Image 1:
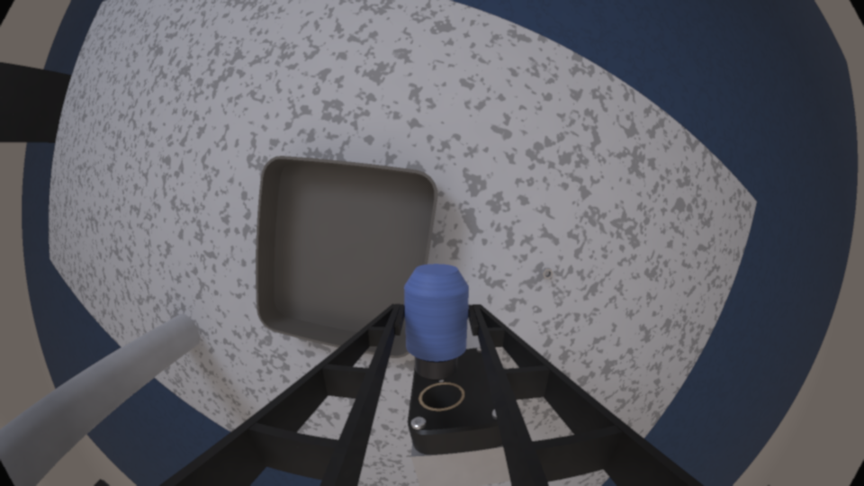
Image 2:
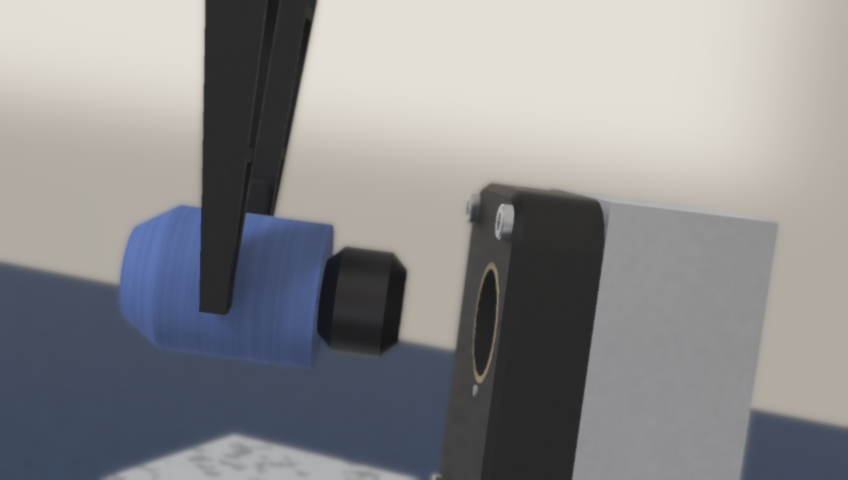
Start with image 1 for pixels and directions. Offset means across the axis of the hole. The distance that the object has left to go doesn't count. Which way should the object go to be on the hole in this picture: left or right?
right
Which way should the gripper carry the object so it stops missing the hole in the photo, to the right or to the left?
It should carry it to the right.
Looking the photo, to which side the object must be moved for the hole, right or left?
Right
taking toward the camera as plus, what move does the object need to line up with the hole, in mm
-1.2 mm
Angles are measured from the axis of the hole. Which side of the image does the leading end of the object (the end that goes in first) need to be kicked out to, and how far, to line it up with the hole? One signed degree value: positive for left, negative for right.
-8°
